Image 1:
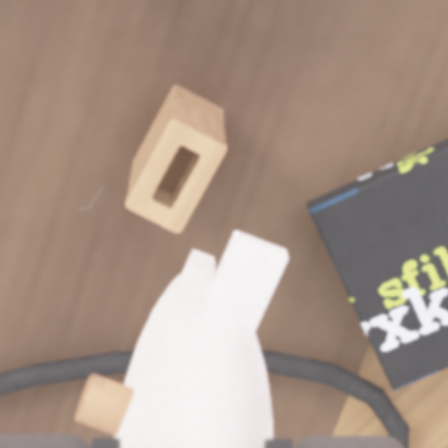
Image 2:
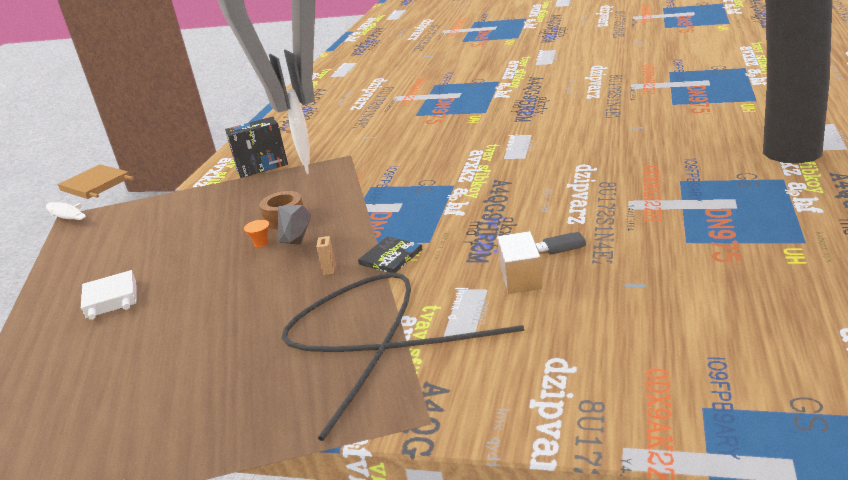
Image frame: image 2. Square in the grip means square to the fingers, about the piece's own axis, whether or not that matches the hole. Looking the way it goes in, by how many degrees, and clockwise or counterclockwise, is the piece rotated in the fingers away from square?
It's rotated 22° clockwise away from square.

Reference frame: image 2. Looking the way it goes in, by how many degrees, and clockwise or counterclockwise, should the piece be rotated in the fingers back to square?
It should be rotated 22° counterclockwise back to square.

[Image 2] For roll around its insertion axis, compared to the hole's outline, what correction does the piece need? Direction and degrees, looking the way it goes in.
Clockwise 6°

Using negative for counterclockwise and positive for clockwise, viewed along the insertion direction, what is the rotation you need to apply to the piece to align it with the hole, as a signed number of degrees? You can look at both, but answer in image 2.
+6°

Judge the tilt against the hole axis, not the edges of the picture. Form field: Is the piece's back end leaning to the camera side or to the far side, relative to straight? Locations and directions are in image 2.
The back end leans 2° to the camera side.

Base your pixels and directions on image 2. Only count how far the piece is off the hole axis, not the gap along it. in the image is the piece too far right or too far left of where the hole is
too far right

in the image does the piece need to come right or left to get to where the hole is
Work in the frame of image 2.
left

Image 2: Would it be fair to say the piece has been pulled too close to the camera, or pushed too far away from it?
pushed

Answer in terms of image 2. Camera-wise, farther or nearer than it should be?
Farther

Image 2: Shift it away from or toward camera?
Toward
